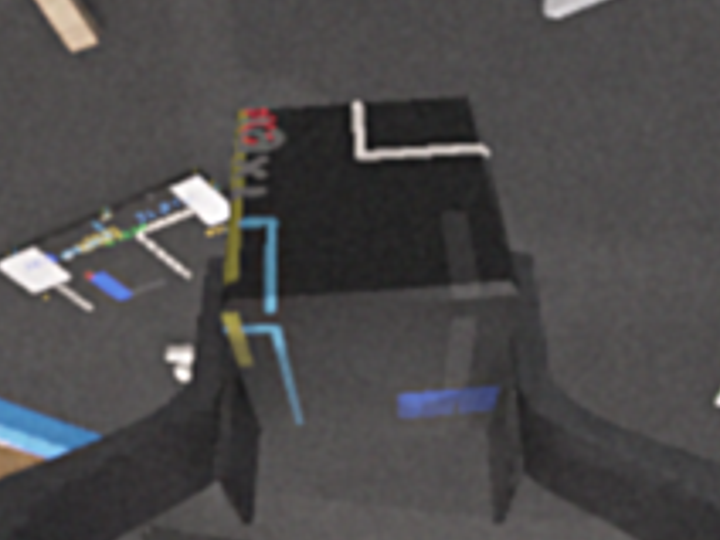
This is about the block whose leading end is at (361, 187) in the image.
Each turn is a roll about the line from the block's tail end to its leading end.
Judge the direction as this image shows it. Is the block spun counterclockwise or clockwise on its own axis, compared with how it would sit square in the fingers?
counterclockwise
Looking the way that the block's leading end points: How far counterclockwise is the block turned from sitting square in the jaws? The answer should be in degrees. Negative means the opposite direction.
-4
